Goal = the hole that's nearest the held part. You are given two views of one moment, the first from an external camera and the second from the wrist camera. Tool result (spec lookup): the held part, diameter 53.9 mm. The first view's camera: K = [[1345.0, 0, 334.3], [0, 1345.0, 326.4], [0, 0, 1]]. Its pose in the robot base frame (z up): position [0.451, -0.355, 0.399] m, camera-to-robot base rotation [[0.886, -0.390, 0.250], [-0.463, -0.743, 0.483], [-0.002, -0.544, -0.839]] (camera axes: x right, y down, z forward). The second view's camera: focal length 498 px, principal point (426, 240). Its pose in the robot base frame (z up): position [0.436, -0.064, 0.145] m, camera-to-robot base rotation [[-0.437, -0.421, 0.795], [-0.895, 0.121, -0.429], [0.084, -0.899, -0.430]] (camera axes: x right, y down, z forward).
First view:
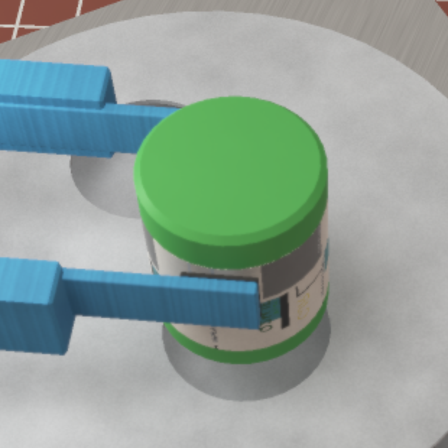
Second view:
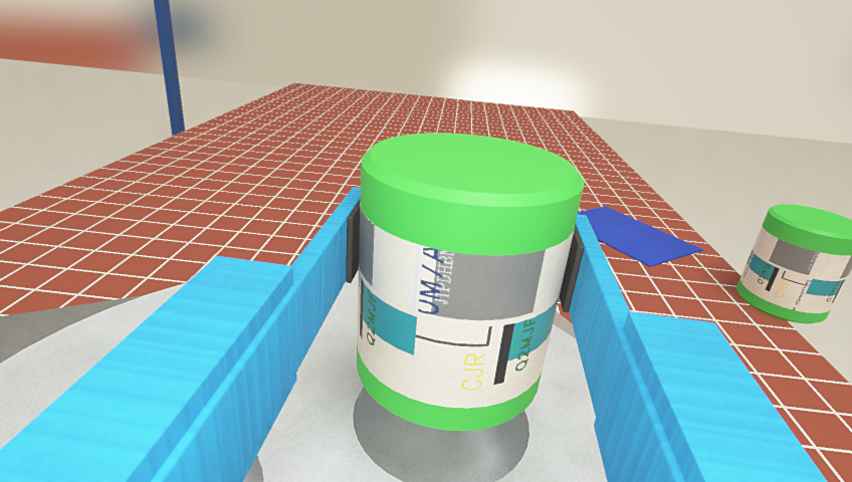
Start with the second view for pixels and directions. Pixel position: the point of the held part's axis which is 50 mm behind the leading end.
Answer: (466, 211)

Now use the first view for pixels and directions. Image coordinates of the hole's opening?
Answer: (246, 328)

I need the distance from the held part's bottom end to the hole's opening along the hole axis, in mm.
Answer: 19.1 mm

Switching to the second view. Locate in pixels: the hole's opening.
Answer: (441, 414)

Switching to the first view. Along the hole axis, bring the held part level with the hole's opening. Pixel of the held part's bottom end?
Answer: (246, 328)

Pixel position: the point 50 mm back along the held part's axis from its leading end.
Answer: (233, 195)

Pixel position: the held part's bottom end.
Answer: (243, 295)

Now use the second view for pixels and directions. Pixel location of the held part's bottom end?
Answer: (447, 366)

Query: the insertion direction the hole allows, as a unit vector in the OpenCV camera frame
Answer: [-0.08, 0.90, 0.43]

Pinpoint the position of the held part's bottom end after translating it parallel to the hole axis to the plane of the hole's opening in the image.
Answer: (441, 414)

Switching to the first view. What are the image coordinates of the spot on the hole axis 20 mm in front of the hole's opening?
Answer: (243, 293)

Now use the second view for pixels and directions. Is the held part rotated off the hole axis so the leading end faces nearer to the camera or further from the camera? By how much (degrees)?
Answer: 0°

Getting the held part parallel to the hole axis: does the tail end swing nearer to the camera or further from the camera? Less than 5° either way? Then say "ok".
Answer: ok

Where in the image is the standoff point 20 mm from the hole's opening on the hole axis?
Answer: (447, 363)
